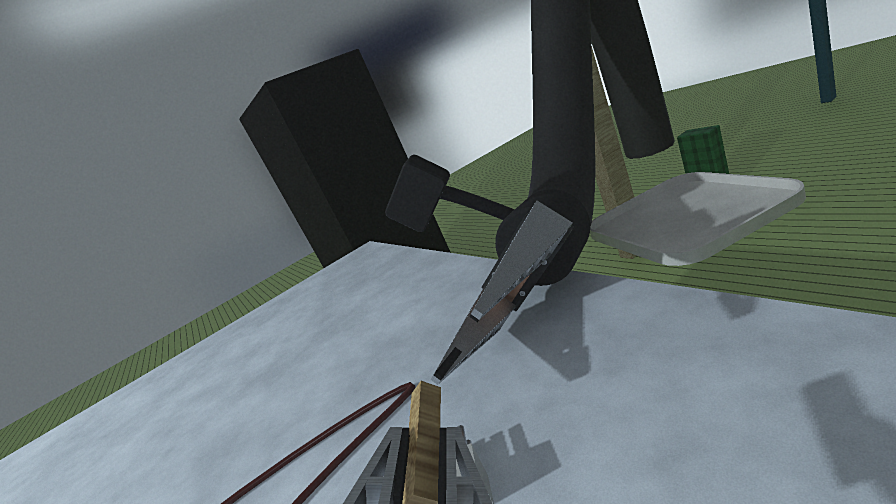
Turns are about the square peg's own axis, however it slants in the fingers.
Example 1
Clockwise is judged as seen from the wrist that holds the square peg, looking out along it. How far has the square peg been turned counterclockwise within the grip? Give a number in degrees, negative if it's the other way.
-27.2
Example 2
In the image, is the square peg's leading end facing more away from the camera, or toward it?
away
